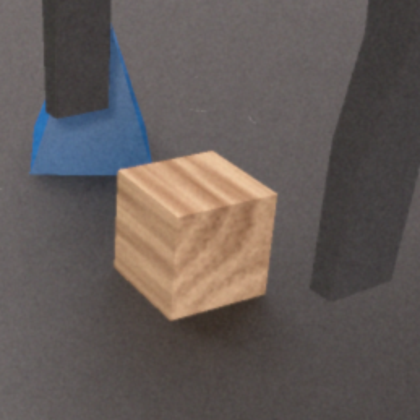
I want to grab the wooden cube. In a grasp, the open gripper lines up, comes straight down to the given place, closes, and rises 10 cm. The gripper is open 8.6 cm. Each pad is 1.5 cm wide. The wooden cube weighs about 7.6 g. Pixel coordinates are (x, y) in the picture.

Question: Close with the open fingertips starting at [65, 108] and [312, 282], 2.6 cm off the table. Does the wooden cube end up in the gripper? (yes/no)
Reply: no
